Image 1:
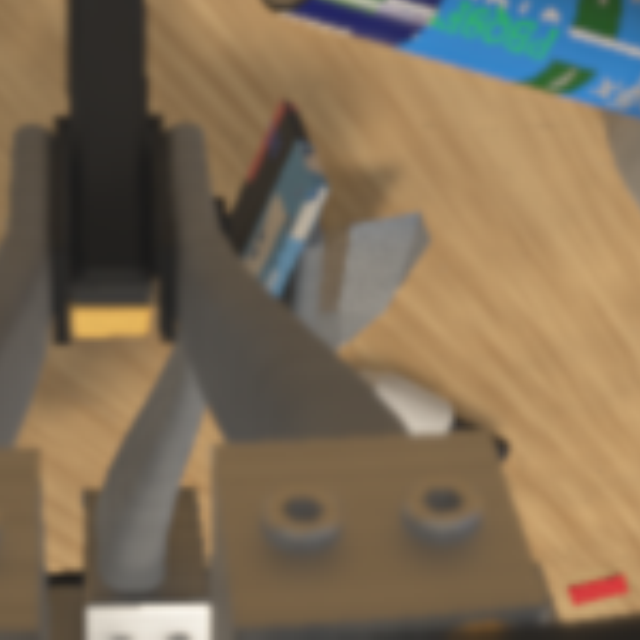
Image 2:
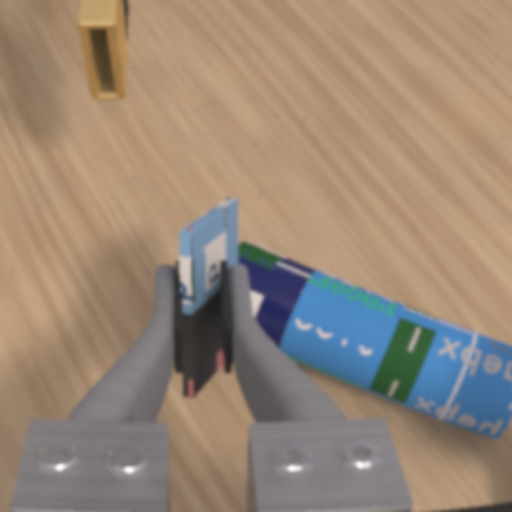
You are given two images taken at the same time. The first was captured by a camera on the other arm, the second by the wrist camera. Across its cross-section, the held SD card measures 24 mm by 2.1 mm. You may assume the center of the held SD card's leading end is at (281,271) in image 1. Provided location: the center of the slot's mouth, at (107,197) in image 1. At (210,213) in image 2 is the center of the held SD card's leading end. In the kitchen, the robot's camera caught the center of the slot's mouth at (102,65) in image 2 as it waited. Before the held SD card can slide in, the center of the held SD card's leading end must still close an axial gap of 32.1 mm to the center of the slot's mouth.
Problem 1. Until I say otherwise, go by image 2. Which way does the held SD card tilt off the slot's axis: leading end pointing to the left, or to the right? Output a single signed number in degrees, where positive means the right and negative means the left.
-1
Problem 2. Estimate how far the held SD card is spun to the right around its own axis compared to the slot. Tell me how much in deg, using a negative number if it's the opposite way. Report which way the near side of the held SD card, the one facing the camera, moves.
-23
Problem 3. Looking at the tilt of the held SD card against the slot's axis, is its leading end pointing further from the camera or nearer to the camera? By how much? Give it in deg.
37° nearer
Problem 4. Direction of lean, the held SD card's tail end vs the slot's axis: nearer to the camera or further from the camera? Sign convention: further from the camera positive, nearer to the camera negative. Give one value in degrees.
37
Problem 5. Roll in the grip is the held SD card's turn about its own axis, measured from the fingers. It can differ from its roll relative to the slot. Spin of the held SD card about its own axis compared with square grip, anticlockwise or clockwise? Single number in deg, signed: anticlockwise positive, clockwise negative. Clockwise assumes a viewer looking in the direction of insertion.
22
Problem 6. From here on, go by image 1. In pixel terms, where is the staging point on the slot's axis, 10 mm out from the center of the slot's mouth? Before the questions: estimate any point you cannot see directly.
(106,221)
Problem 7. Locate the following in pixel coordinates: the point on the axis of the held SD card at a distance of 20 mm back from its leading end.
(263,210)
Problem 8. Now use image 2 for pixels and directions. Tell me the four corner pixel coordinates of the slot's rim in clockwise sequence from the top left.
(88,30), (106,30), (115,96), (99,96)
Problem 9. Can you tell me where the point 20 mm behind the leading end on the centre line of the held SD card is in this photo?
(211,314)
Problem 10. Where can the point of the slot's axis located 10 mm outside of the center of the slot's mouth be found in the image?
(100,109)
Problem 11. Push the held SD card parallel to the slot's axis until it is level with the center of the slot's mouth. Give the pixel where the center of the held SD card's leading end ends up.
(206,62)
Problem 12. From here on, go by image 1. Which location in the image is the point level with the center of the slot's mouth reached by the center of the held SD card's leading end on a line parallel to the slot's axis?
(311,203)
